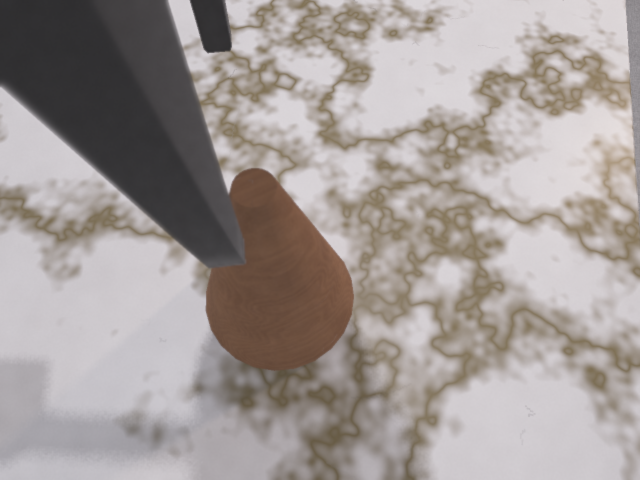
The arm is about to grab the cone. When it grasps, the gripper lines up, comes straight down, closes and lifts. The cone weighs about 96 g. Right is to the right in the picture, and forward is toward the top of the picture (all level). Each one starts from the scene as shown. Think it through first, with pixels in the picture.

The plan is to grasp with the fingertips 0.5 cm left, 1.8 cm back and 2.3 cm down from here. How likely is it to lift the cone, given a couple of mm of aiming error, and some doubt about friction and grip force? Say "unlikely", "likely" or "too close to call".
Open fingertips: [214, 135] and [220, 331]
Their height above the table: 7.3 cm
Way in: clear.
The fingers overlap it by 1.0 cm from their tips.
They only catch its edge, so the first finger pushes it aside.
Answer: unlikely

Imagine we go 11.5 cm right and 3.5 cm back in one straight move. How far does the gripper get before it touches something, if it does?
Path of the gripper's tip: [222, 137] to [620, 237]
Height above the table: 9.7 cm to 9.7 cm
Nothing is in the way.
Answer: All the way

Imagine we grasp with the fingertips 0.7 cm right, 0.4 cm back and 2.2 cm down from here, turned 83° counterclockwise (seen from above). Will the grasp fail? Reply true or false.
Open fingertips: [144, 186] and [359, 185]
Their height above the table: 7.5 cm
Way in: clear.
The fingers overlap it by 1.3 cm from their tips.
They only catch its edge, so the first finger pushes it aside.
Answer: true

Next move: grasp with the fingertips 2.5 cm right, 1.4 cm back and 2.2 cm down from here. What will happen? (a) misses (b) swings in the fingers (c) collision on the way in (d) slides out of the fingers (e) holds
Open fingertips: [291, 125] and [316, 319]
Their height above the table: 7.5 cm
Way in: clear.
The fingers overlap it by 1.3 cm from their tips.
They meet a corner or a slope.
That's too steep for friction to hold.
Answer: d

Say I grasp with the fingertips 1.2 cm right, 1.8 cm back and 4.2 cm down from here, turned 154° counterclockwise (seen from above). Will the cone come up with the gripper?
Open fingertips: [232, 340] and [304, 167]
Their height above the table: 5.5 cm
Way in: clear.
The fingers overlap it by 4.1 cm from their tips.
Width at the pads: 3.8 cm
Once gripped, the pads press on it about 15° from head-on.
Weight: about 96 g
Center of mass: [274, 272], 0.1 cm horizontally from the middle of where it's gripped
The pads can hold that.
Answer: Yes

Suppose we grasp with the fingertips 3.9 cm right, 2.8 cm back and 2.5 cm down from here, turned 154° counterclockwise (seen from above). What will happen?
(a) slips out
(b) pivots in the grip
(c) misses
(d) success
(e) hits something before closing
Open fingertips: [309, 362] and [376, 165]
Their height above the table: 7.1 cm
Way in: clear.
Between the pads: nothing. They close 1.1 cm to the side of it.
Answer: c

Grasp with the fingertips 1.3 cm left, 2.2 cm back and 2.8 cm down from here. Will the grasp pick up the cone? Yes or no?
Open fingertips: [194, 152] and [196, 347]
Their height above the table: 6.8 cm
Way in: clear.
Between the pads: nothing. They close 0.4 cm to the side of it.
Answer: No
